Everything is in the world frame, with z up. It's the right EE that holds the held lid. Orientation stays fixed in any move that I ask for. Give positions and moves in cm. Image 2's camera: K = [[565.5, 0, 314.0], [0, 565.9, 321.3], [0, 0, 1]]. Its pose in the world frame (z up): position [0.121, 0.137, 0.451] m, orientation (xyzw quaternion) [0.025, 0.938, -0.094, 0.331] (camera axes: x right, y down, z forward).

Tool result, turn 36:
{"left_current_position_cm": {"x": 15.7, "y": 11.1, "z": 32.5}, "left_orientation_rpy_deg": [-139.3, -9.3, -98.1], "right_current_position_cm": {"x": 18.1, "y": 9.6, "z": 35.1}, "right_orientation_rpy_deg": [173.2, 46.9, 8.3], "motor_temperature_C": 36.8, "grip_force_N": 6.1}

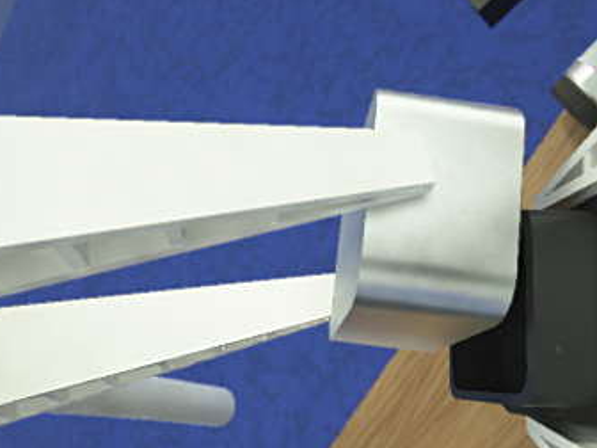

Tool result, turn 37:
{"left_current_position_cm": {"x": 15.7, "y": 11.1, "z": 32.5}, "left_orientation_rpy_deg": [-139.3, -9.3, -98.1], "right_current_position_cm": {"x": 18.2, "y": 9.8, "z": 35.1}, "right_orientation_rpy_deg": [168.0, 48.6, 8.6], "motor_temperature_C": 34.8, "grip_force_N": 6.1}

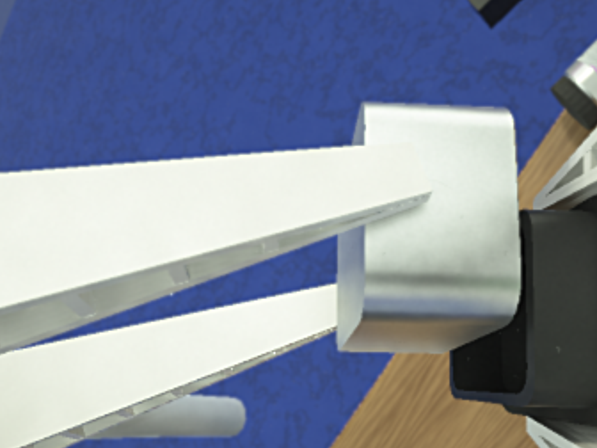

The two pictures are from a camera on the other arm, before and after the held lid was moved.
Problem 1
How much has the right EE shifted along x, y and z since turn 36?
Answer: {"x": 0.1, "y": 0.2, "z": 0.0}
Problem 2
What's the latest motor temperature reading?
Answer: 34.8 C
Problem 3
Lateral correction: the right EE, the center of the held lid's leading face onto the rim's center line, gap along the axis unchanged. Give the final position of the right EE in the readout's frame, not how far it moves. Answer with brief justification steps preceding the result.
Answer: Now at {"x": 18.2, "y": 9.8, "z": 35.1}
Move by {"x": 0.0, "y": 1.5, "z": 0.0}
x: 18.2 + 0.0 = 18.2
y: 9.8 + 1.5 = 11.3
z: 35.1 + 0.0 = 35.1
=> {"x": 18.2, "y": 11.3, "z": 35.1}
